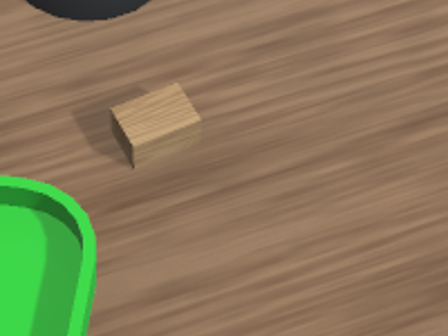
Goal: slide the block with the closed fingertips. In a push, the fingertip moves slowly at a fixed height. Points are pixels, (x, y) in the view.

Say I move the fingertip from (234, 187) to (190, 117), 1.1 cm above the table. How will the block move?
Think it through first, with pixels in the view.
In the view, it goes mostly up.
The center of mass is at (155, 125). Projected to the push's height, it's at (155, 120).
The push's line passes right of the center of mass.
Pushing up, right of the center of mass, turns it counterclockwise.
Answer: It slides, and turns counterclockwise by about 45° (seen from above).
